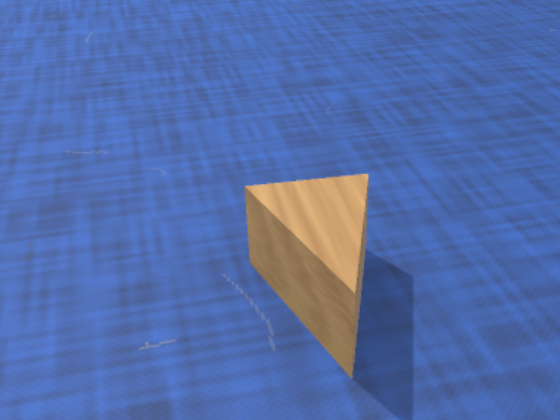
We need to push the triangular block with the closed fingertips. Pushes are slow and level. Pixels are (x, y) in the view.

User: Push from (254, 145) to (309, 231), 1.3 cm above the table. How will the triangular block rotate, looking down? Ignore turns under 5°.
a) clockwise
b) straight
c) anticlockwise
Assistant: b
